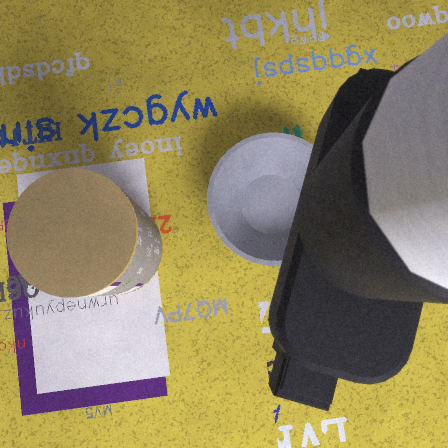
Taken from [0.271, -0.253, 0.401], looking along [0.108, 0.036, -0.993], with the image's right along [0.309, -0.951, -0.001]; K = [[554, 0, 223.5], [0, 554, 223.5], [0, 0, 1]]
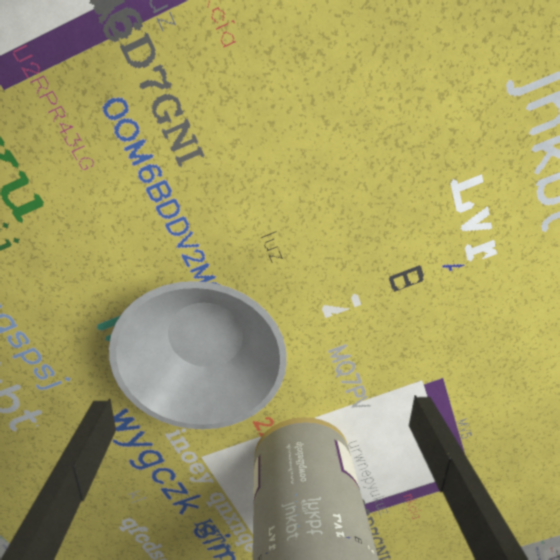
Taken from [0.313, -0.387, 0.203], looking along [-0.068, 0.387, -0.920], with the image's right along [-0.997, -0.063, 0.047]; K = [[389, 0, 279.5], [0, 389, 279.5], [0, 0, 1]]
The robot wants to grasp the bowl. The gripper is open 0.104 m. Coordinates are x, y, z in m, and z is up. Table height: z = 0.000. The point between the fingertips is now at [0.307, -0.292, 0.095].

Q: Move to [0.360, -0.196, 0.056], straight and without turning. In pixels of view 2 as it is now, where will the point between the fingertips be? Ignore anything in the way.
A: [154, 501]

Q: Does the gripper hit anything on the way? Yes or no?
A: Yes
